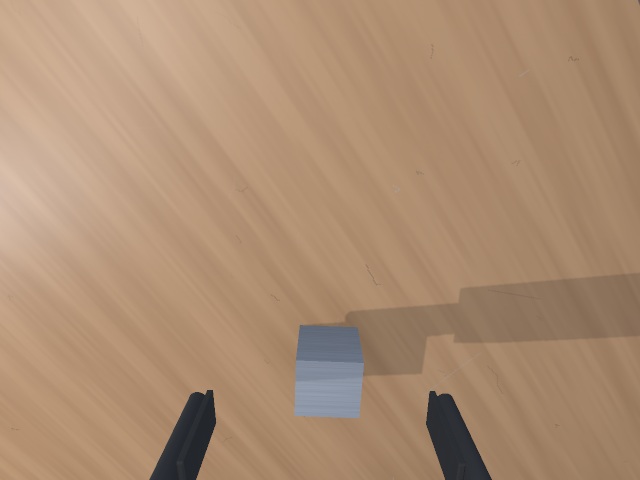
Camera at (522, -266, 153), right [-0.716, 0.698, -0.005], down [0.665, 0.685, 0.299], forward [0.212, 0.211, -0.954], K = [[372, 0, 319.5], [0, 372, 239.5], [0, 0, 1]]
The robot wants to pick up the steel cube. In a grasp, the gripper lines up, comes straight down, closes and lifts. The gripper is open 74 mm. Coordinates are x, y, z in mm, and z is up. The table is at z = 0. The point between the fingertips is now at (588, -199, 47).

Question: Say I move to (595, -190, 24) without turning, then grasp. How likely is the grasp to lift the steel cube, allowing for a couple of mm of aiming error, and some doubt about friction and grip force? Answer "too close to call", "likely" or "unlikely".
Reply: likely

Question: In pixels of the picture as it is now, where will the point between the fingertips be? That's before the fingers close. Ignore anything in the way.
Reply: (323, 388)

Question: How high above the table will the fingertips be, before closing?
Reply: 24 mm

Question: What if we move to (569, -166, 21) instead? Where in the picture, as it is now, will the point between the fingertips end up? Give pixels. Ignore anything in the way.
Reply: (407, 383)

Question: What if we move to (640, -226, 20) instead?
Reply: (190, 392)
